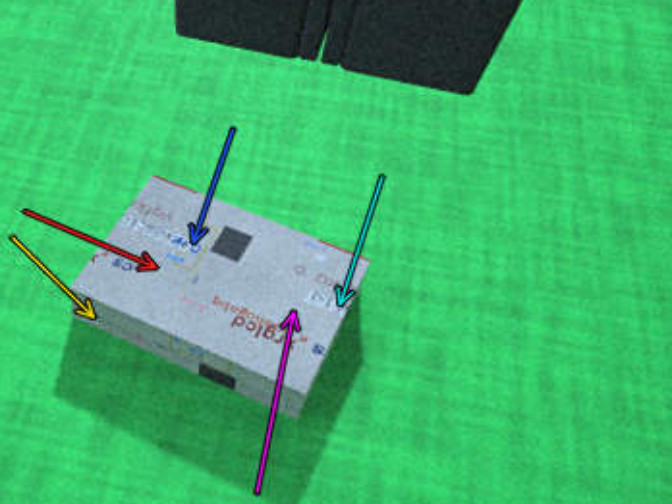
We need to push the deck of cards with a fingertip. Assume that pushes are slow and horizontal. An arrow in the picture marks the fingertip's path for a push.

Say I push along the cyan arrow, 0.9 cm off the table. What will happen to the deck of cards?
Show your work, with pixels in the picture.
The push goes from (382, 176) to (340, 304).
In the picture, it goes mostly down.
The center of mass is at (219, 288).
The push's line passes right of the center of mass.
Pushing down, right of the center of mass, turns it clockwise.
Answer: It slides, and turns clockwise by about 20° (seen from above).
